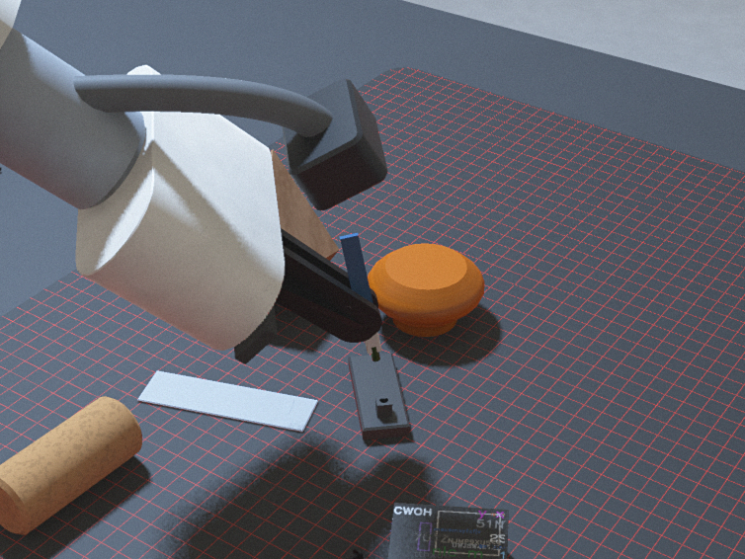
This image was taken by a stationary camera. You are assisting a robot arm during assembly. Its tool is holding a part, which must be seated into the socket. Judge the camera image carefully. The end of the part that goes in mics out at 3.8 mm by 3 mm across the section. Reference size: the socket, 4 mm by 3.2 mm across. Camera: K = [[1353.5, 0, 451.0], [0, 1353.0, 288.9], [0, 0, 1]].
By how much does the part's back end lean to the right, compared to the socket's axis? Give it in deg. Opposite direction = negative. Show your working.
Bottom at [376, 359]
50 mm back along its center line: [354, 262]
If it were straight, that would be at [376, 267]
The difference has a component of 21.7 px to the left
At about 2.35 px/mm, that's 21.7 / 2.35 = 9.2 mm
Its back end leans asin(9.2 / 50) = 11° that way, so its bottom points to the right
=> -11
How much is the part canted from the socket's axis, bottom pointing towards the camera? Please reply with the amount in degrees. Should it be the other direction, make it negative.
6
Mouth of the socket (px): [383, 400]
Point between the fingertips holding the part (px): [372, 324]
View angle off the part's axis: 58°
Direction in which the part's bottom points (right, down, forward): [0.16, 0.85, 0.50]
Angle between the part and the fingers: 39°
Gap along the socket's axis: 23.3 mm
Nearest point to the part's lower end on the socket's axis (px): [384, 360]
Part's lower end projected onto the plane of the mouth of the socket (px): [376, 399]
